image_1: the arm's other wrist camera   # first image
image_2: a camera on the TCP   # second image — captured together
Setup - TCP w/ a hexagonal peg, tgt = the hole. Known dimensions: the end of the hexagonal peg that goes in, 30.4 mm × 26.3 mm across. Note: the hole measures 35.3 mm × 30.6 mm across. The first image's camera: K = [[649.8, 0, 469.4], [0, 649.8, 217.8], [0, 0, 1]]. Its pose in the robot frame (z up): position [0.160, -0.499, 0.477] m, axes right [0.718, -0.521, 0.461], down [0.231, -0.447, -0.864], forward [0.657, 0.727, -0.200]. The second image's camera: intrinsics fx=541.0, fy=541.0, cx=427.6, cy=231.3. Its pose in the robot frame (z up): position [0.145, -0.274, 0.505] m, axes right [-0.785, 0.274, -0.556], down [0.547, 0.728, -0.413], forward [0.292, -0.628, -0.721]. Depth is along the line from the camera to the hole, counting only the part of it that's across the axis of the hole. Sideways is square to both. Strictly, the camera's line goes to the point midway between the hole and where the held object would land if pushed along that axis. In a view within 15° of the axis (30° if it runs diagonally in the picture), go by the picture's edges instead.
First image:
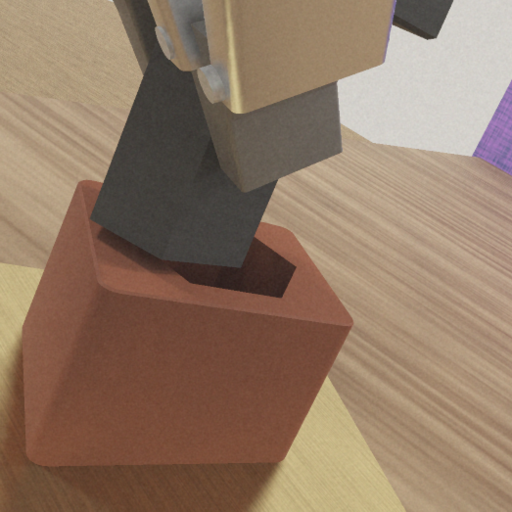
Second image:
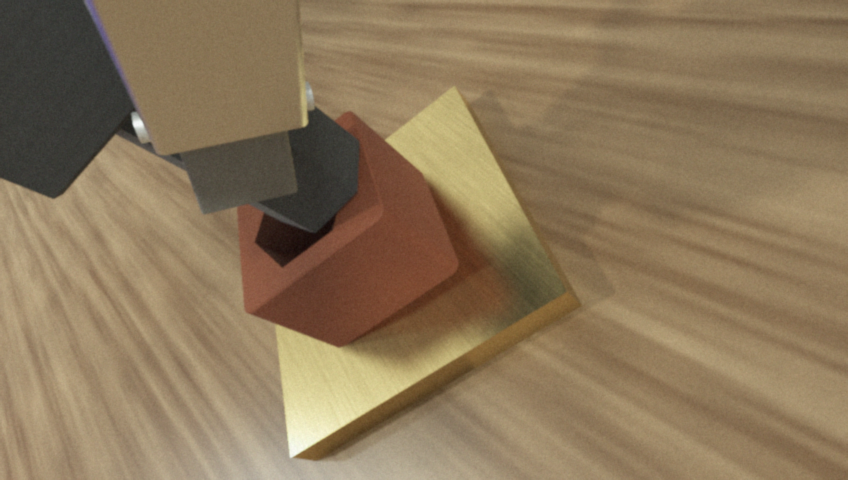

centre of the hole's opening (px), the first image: (218, 251)
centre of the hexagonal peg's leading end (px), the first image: (174, 231)
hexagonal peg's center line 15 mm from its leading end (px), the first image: (202, 160)
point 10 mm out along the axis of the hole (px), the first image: (237, 208)
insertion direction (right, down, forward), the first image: [-0.46, 0.86, 0.20]
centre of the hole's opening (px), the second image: (299, 207)
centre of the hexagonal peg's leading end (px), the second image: (319, 181)
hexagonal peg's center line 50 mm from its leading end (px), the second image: (140, 65)
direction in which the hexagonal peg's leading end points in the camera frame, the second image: [0.54, 0.38, 0.75]
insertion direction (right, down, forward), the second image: [0.56, 0.41, 0.72]
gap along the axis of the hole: 2 mm
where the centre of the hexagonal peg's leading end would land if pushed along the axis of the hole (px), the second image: (325, 186)
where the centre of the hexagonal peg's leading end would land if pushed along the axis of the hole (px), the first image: (169, 241)

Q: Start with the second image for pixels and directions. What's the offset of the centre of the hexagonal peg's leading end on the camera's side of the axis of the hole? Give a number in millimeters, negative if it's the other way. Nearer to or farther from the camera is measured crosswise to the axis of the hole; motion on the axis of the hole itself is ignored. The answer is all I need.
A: 5

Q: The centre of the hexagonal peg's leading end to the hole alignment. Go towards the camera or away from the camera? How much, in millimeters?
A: away, 5 mm

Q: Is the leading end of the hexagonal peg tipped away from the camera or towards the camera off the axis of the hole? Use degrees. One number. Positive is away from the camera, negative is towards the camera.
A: 3

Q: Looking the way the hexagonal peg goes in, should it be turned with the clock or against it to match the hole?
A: With it

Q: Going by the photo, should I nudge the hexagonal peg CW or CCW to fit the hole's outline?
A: Nudge it 11° CW.

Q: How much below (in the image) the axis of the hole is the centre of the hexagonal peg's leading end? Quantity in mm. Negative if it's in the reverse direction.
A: -9

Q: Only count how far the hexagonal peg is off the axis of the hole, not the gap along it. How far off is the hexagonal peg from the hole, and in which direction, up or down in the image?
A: 9 mm up

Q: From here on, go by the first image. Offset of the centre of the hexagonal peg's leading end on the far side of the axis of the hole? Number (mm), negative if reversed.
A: -4

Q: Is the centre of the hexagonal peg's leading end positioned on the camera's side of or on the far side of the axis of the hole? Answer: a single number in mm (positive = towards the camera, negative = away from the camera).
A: 4
